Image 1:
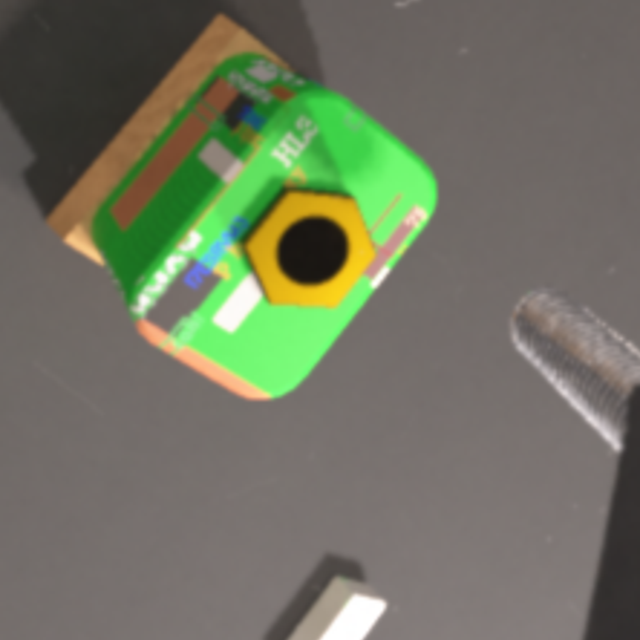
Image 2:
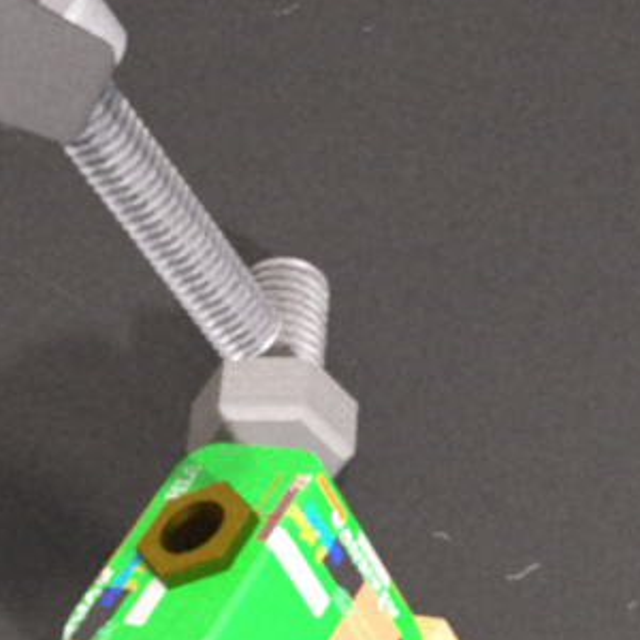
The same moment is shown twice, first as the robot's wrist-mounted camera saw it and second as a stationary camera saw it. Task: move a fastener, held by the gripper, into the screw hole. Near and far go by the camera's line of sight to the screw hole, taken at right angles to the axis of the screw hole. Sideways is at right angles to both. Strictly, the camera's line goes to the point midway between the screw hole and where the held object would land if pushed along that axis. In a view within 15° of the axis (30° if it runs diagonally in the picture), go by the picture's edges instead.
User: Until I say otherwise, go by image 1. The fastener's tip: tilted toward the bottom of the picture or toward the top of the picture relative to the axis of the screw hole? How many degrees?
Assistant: 1° up
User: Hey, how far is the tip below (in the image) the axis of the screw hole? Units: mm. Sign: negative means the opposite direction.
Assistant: 7.0
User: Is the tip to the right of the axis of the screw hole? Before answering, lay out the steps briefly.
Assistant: Tip at [543, 320], screw hole at [313, 251]
Gap along the axis ≈ 33.4 mm
Pushed straight in, it lands at [462, 262]
Its miss has a component of 148.2 px to the right
Scale that way ≈ 5.49 px/mm
Offset = 148.2 / 5.49 = 27.0 mm
So: Yes
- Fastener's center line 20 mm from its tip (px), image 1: [593, 367]
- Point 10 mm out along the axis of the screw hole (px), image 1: [331, 267]
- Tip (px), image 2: [252, 337]
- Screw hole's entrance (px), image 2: [192, 526]
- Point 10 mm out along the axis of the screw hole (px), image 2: [165, 487]
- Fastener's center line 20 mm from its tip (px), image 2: [187, 249]
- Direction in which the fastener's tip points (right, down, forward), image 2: [0.45, 0.65, 0.61]
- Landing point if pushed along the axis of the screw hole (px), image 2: [337, 478]
